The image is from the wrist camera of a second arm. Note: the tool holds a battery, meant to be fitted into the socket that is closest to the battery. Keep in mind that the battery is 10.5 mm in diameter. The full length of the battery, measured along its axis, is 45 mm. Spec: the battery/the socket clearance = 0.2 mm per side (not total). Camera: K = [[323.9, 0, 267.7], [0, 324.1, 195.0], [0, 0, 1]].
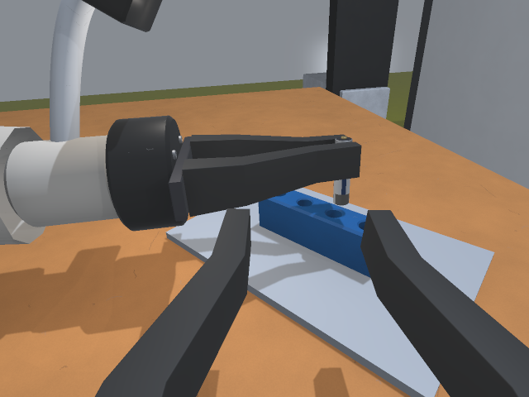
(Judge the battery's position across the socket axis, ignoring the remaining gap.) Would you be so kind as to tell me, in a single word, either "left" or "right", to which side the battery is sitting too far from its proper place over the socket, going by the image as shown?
right
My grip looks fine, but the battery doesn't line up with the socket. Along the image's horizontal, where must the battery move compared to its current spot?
To the left of it.
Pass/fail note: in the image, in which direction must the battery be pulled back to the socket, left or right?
Left
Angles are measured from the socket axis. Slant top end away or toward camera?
toward
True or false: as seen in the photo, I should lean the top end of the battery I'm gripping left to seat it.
False
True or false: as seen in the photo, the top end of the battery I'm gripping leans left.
True
